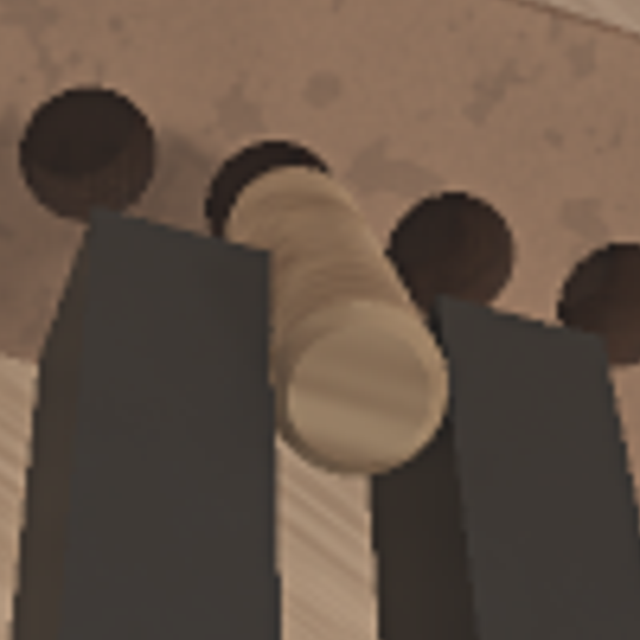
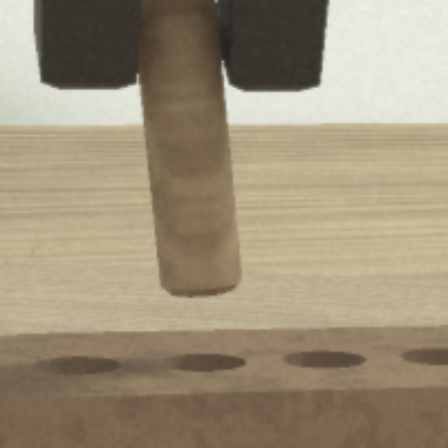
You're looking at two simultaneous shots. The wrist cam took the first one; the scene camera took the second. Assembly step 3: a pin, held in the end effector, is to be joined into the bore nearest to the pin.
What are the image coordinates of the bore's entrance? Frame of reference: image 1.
(272,207)
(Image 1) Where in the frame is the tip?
(293,230)
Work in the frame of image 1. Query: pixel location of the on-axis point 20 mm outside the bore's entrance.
(322,275)
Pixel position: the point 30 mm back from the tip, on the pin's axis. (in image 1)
(339,345)
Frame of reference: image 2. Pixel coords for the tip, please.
(202,290)
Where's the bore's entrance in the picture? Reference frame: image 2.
(202,362)
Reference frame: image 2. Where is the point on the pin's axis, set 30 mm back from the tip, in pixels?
(175,21)
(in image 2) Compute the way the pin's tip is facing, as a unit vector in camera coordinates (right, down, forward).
[0.04, 0.96, 0.27]
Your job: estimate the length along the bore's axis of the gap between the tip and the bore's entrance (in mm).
8.2 mm
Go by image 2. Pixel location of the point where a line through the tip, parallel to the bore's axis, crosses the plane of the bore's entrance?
(203,362)
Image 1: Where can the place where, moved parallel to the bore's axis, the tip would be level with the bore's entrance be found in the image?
(274,204)
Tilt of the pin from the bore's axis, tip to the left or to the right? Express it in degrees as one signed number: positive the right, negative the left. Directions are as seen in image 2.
+5
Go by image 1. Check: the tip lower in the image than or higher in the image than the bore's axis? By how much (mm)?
Higher, 0.2 mm
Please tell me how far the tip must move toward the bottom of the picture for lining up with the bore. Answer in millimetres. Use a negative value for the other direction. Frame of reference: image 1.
+0.2
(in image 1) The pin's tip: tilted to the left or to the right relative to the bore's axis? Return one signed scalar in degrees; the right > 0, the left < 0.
+5
